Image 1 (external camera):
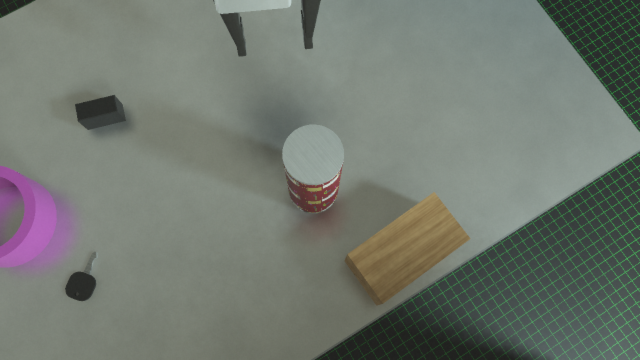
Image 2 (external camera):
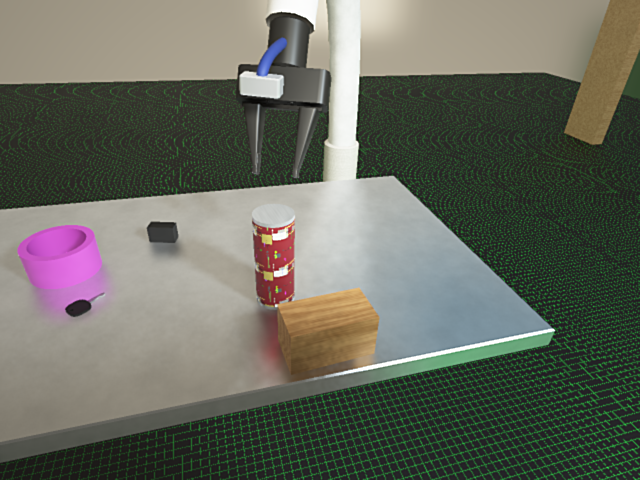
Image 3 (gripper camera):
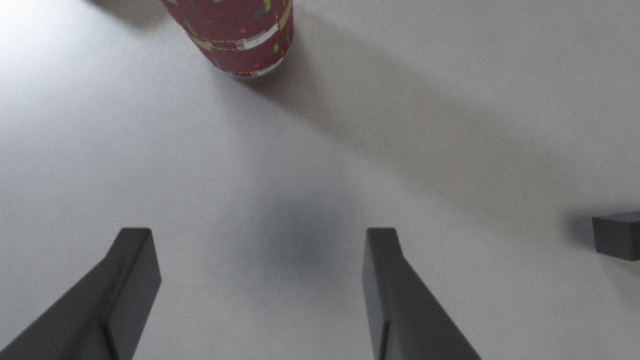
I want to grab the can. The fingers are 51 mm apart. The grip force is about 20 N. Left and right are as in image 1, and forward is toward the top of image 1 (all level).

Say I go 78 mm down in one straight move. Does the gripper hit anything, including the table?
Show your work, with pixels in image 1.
Path of the gripper's tip: (275, 47) to (280, 83)
Height above the table: 141 mm to 63 mm
Nothing is in the way.
Answer: No.
